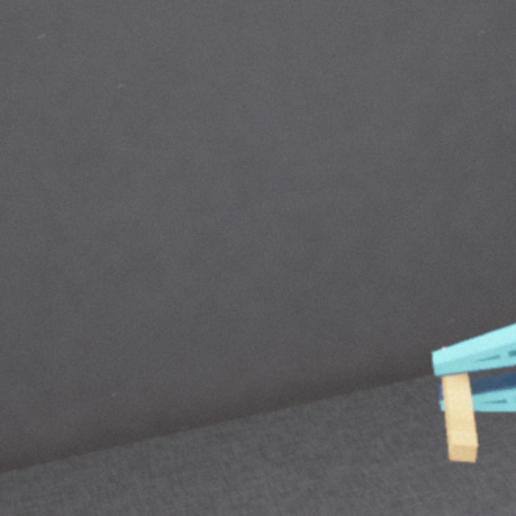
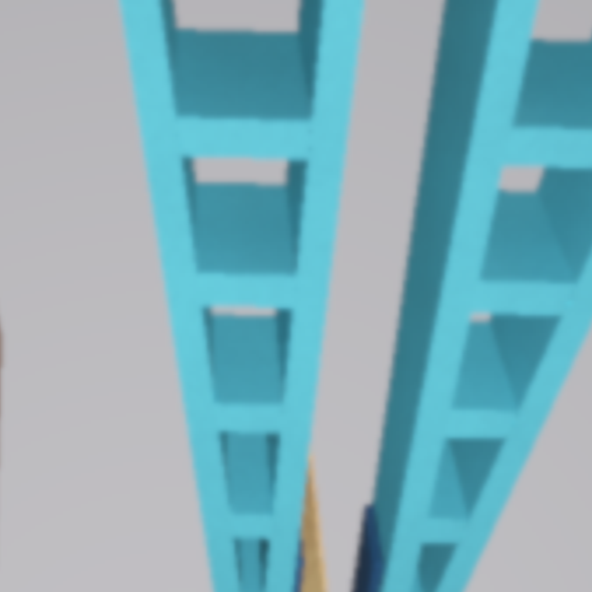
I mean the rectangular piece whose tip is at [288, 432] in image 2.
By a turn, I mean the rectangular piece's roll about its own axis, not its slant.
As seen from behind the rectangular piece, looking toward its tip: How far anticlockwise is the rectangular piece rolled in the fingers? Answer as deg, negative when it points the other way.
15
